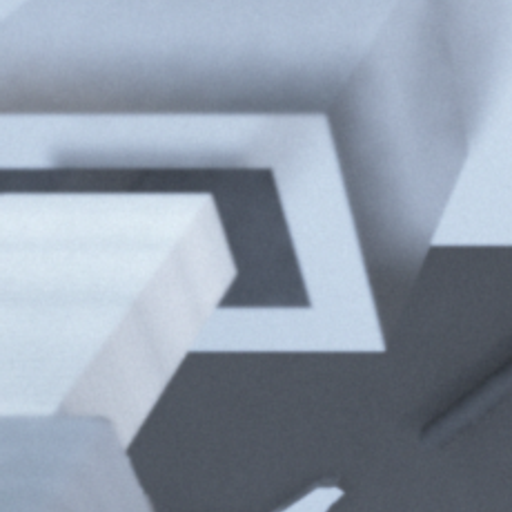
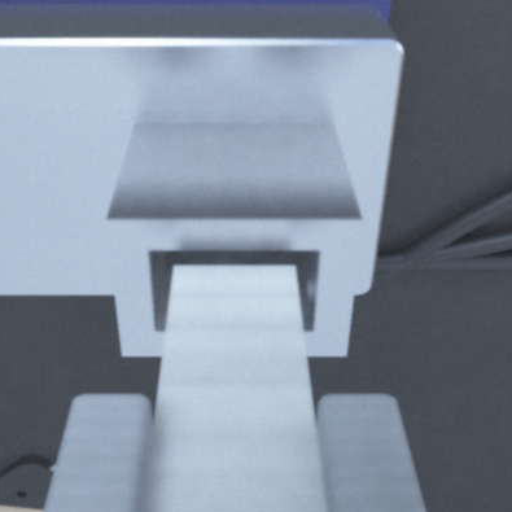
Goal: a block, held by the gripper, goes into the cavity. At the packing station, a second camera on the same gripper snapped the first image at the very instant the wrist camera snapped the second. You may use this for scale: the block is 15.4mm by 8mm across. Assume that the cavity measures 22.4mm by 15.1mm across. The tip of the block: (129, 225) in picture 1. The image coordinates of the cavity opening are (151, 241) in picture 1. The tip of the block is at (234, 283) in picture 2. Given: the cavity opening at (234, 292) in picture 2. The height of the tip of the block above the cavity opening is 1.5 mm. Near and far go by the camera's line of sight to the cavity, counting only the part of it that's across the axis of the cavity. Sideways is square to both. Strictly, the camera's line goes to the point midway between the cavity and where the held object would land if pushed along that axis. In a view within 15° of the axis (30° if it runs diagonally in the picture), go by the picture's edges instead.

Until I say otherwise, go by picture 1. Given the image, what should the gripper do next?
It's lined up and straight, so guide it straight in.
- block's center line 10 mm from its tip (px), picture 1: (36, 342)
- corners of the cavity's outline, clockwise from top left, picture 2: (148, 250), (320, 250), (313, 332), (154, 332)
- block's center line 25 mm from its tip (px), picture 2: (234, 496)
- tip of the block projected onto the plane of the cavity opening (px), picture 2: (234, 275)
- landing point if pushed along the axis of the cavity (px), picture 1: (140, 210)
